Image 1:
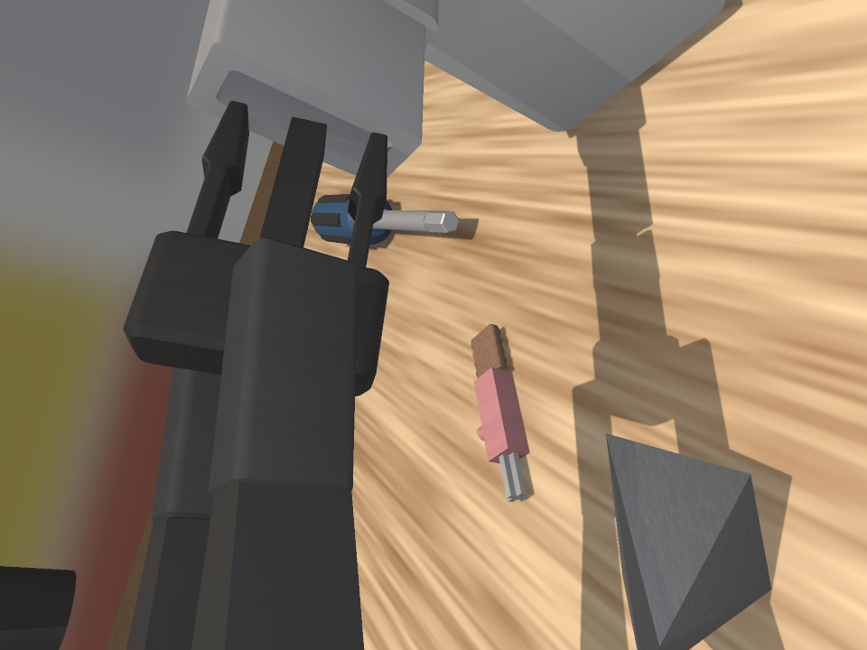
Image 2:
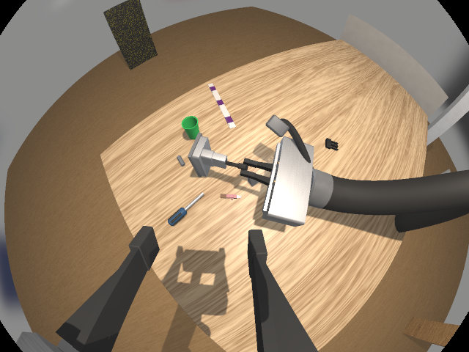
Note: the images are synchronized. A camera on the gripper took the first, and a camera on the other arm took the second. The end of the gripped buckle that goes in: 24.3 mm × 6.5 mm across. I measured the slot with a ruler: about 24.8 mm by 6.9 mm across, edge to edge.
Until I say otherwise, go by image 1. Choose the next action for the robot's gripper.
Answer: Tilt the gripped buckle's back end 5° to the right, pivoting on its tip. Twist it 23° clockwise, as seen from its back end. Shift the gripped buckle 1 mm nearer to the camera. Then push it straight in.
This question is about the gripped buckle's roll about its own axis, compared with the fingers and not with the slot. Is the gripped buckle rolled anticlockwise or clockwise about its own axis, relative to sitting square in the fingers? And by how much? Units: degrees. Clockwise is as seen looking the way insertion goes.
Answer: Anticlockwise, 23°
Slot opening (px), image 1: (308, 122)
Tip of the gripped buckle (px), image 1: (309, 134)
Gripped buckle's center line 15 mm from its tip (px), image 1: (288, 218)
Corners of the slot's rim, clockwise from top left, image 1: (230, 67), (395, 144), (372, 168), (213, 99)
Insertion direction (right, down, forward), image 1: [0.02, -0.90, 0.43]
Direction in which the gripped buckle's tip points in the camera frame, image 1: [0.09, -0.88, 0.47]
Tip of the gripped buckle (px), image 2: (226, 163)
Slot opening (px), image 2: (226, 162)
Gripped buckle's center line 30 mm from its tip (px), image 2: (243, 166)
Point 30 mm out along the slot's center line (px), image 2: (242, 166)
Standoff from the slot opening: 1 mm
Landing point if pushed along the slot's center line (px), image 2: (226, 163)
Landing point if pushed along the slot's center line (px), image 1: (309, 127)
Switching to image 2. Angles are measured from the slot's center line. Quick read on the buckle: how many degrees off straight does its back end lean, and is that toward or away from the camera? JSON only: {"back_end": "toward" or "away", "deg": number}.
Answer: {"back_end": "toward", "deg": 5}
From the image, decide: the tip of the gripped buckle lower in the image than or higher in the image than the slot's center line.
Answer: Lower
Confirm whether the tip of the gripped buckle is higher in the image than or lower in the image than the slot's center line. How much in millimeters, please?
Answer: Lower, 1 mm
